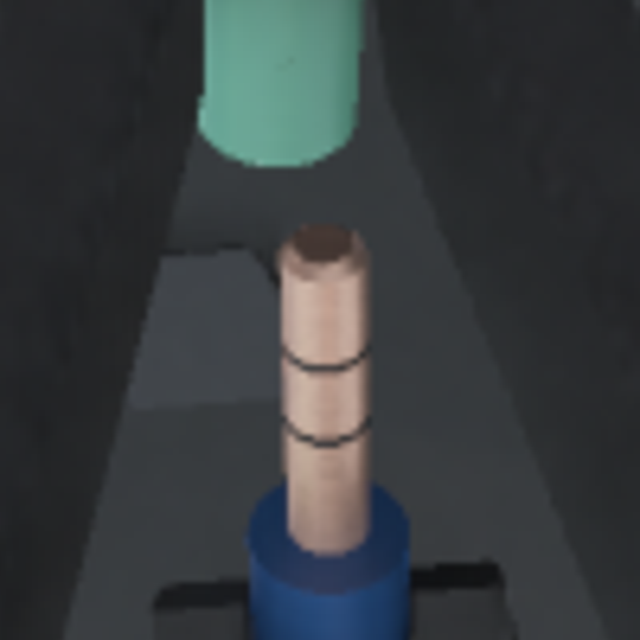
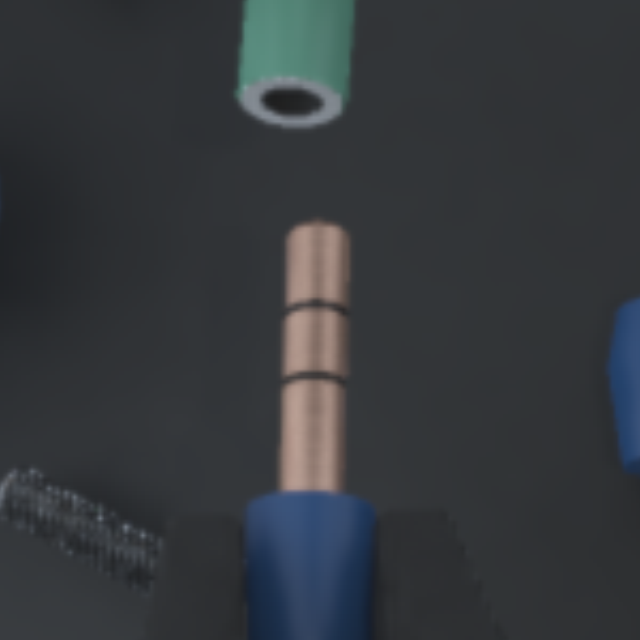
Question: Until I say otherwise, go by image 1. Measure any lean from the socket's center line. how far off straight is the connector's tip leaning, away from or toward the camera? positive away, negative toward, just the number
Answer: +2.8°
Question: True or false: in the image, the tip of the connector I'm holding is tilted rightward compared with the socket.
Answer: False
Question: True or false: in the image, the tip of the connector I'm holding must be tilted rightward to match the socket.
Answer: True
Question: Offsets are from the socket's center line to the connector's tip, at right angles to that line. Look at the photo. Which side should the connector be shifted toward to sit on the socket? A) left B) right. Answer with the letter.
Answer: A
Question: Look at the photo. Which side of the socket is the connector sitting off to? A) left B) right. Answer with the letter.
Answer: B
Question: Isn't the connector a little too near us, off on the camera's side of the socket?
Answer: No
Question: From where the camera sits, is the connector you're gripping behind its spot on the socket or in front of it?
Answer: Behind
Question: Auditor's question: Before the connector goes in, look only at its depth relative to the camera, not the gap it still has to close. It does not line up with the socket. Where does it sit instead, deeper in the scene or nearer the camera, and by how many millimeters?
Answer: Deeper in the scene, 1 mm
